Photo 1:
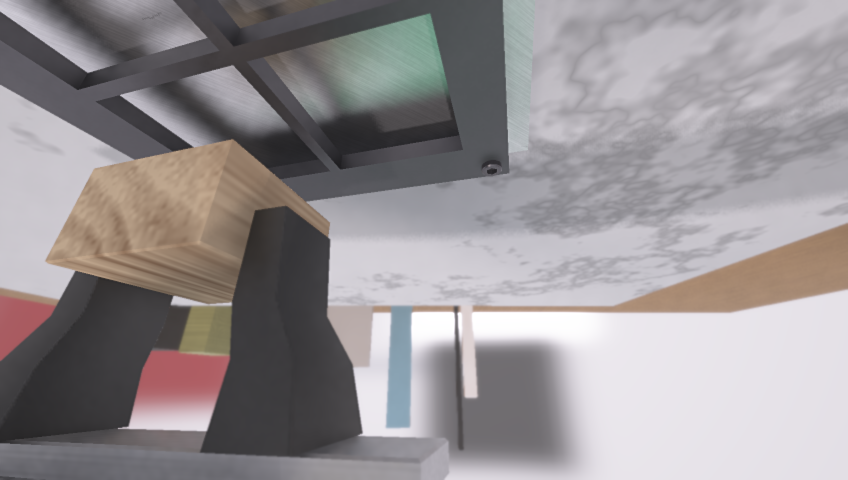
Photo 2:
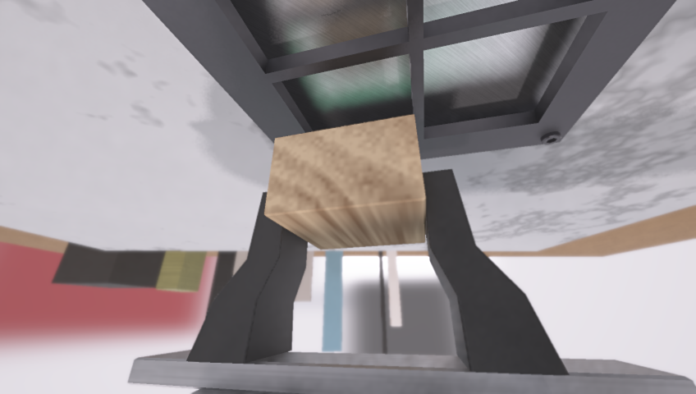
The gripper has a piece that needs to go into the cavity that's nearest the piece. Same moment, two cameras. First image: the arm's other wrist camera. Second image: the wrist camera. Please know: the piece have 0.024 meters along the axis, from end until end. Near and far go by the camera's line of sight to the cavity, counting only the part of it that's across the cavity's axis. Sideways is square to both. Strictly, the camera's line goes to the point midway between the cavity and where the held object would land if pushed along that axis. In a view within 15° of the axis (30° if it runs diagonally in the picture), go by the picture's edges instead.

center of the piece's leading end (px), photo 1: (229,198)
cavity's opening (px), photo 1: (230,141)
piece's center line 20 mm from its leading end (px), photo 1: (209,265)
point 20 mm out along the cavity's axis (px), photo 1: (211,202)
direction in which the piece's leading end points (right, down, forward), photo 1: [-0.01, -0.91, 0.42]
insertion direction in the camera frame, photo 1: [0.00, -0.92, 0.39]
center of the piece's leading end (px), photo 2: (357,162)
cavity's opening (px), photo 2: (353,116)
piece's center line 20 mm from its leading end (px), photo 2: (357,218)
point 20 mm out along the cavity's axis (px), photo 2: (354,166)
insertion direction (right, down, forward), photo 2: [0.00, -0.92, 0.39]
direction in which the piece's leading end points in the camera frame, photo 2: [-0.01, -0.91, 0.42]
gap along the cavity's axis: 15.9 mm
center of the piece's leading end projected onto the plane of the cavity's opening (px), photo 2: (356,124)
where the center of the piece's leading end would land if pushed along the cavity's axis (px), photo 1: (242,152)
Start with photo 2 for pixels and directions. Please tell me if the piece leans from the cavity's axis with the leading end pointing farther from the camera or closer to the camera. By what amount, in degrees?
farther, 2°
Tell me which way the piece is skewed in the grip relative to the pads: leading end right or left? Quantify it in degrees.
0°
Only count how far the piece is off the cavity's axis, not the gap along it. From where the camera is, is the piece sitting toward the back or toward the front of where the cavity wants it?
back
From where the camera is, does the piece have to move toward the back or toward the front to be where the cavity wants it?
front
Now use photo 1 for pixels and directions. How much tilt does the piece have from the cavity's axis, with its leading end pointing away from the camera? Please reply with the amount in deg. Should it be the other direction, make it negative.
1
